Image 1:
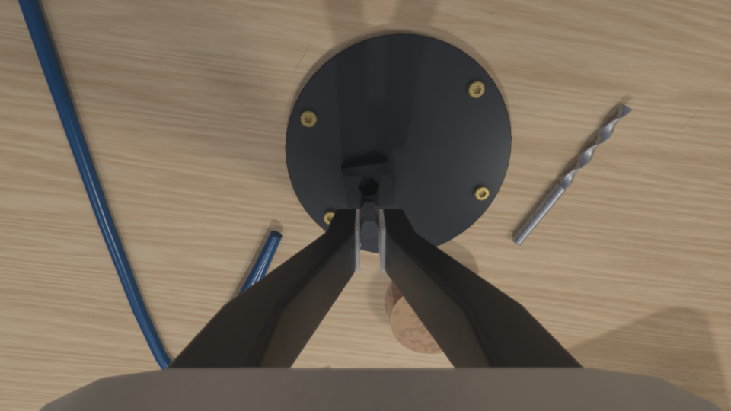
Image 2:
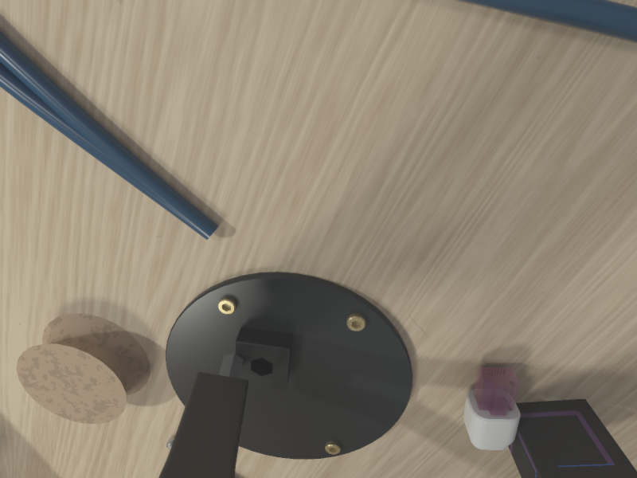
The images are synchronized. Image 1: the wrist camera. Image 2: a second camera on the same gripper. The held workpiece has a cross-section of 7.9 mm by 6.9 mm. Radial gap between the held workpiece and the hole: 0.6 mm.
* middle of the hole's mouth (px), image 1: [368, 186]
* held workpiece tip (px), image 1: [369, 209]
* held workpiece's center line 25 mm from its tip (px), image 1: [369, 229]
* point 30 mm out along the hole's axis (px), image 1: [371, 215]
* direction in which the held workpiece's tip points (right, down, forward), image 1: [0.00, -0.28, 0.96]
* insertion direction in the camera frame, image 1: [-0.02, -0.39, 0.92]
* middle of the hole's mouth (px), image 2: [261, 367]
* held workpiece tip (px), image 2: [232, 361]
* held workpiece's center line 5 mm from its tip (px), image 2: [230, 372]
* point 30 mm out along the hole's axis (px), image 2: [239, 446]
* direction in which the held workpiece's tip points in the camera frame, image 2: [-0.02, -0.45, 0.89]
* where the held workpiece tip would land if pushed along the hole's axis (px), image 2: [233, 360]
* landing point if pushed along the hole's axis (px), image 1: [369, 209]
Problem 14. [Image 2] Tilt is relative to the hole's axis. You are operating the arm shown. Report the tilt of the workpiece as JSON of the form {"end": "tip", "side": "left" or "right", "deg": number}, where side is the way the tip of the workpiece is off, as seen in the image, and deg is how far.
{"end": "tip", "side": "left", "deg": 6.5}
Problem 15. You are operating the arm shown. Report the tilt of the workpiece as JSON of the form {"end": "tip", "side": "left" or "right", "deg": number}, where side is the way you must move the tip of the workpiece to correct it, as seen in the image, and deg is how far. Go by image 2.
{"end": "tip", "side": "right", "deg": 6.5}
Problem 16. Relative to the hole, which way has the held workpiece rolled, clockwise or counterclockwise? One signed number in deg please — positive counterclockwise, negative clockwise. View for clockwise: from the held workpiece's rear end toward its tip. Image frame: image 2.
-9.5
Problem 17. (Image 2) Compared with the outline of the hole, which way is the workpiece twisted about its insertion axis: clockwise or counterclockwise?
It's twisted clockwise.
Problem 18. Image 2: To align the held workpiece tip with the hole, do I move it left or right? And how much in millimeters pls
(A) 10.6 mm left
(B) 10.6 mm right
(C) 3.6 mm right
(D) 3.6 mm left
B
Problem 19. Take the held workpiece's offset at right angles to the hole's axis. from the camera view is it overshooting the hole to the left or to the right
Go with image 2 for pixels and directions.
to the left
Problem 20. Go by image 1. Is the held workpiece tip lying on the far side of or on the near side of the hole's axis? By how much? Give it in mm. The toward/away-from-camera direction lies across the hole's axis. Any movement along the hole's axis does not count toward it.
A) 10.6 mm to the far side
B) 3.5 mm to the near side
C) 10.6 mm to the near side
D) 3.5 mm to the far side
A
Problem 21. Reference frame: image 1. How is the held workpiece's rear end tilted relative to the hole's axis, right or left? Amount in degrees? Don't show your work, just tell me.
left, 0.8°
